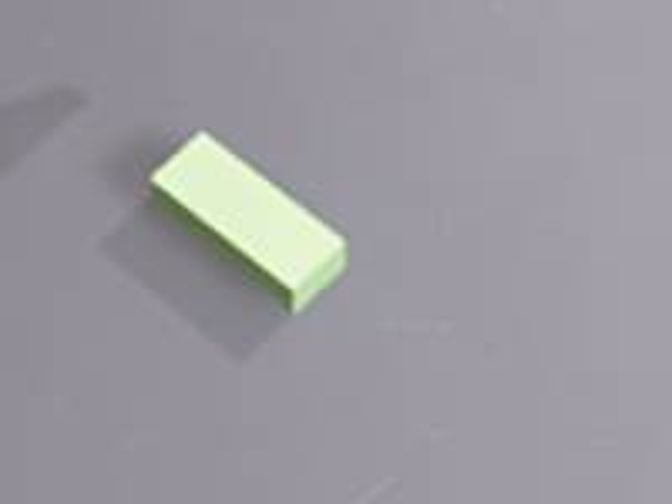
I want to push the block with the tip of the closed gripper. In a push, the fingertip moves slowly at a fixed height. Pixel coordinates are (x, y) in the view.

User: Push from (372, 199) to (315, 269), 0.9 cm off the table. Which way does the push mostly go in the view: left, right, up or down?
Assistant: down

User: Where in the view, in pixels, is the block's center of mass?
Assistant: (247, 222)

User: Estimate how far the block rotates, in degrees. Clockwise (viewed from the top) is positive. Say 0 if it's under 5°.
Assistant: 25
